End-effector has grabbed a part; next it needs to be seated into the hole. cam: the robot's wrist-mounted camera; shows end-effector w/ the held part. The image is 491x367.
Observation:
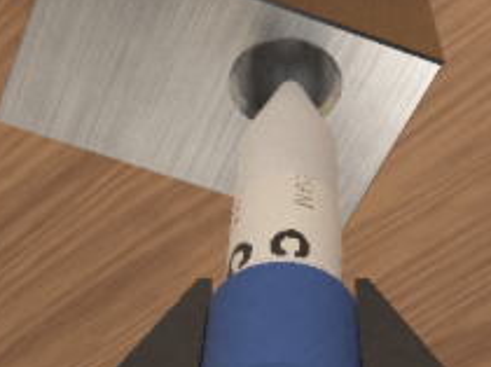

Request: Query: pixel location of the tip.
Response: (290, 89)

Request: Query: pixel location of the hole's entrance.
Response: (285, 84)

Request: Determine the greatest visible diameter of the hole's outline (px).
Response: 98

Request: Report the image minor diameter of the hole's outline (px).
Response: 79

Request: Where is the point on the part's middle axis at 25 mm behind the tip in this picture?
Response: (287, 180)

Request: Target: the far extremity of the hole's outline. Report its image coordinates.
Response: (284, 123)

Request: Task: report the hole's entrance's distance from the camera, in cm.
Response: 17.5 cm

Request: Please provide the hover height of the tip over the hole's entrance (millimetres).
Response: 2

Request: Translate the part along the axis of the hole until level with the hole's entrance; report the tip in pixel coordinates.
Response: (290, 82)

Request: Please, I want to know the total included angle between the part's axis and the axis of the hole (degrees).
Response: 0
